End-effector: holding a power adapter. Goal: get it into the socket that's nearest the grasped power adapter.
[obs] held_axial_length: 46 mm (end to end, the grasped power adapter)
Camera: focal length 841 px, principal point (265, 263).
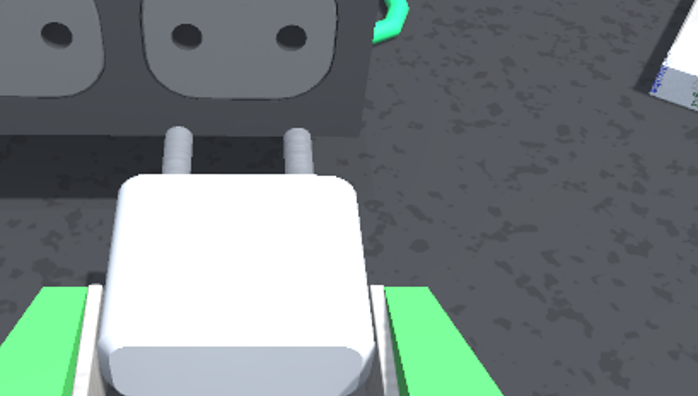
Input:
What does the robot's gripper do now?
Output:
It's lined up and straight, so slide it straight in.
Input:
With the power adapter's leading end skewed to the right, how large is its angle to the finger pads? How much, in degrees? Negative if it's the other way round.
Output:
0
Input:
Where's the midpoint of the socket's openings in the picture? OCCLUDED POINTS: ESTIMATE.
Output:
(239, 37)
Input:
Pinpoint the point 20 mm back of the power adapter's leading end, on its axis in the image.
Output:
(237, 225)
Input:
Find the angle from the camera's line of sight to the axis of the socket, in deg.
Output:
34
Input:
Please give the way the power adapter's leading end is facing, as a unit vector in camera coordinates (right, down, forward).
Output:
[-0.02, -0.75, 0.66]
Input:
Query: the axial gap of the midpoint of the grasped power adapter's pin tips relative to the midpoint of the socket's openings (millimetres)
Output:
26.8
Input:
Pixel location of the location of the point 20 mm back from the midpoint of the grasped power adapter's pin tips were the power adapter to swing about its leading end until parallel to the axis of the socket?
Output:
(238, 225)
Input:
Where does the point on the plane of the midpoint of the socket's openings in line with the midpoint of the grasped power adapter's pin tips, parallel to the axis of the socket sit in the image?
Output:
(238, 39)
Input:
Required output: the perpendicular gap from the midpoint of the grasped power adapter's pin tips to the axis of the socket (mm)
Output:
0.4
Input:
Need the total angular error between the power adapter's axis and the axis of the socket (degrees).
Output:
0
